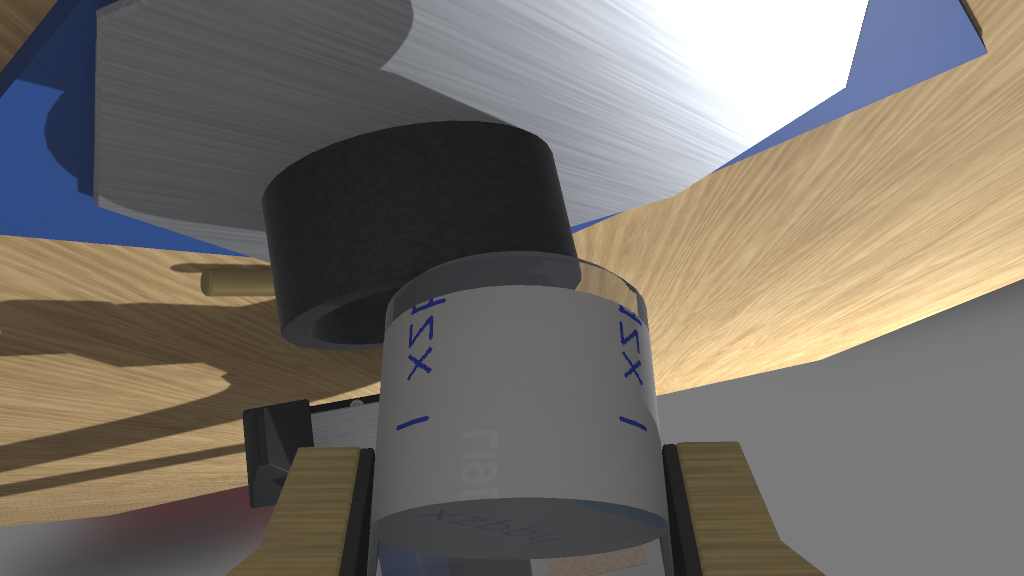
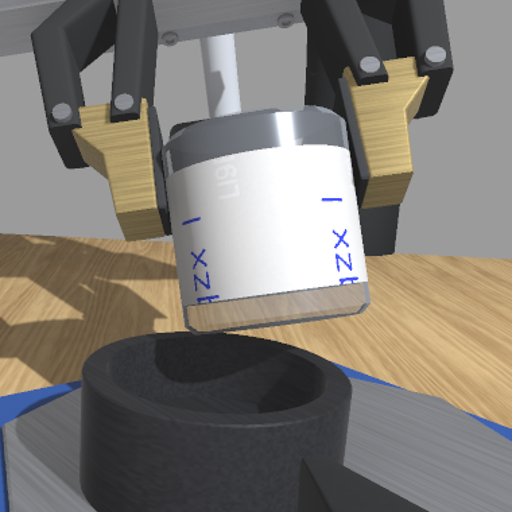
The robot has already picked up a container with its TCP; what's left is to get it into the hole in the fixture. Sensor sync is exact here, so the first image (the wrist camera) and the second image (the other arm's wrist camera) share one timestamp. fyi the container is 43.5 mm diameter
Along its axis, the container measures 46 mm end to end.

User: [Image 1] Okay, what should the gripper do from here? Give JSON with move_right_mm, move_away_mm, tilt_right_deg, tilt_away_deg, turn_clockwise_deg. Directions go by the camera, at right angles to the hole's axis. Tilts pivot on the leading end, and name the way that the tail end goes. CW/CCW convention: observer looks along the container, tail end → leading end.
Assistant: {"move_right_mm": -14.2, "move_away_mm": 16.9, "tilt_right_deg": 11, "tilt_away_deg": 15, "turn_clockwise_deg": 0}
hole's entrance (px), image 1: (435, 311)
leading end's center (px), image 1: (516, 311)
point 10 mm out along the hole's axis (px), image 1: (445, 362)
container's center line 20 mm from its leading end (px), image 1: (517, 424)
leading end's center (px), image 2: (277, 323)
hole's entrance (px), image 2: (216, 369)
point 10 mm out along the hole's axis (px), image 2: (219, 325)
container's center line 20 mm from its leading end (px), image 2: (265, 239)
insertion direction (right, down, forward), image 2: [-0.05, 0.97, 0.24]
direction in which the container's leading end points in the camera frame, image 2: [0.13, 0.99, -0.03]
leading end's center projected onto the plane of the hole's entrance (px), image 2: (274, 349)
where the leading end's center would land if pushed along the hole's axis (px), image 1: (508, 274)
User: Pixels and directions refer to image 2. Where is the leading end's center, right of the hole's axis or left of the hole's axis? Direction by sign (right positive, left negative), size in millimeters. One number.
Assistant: +12.8
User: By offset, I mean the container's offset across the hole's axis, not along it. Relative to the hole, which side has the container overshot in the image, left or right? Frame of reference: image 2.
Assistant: Right
